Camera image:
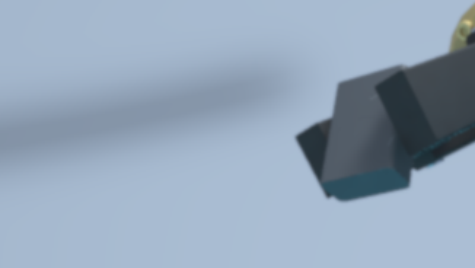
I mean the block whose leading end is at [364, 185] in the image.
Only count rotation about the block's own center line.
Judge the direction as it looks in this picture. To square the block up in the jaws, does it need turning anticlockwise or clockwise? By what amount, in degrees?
anticlockwise, 17°
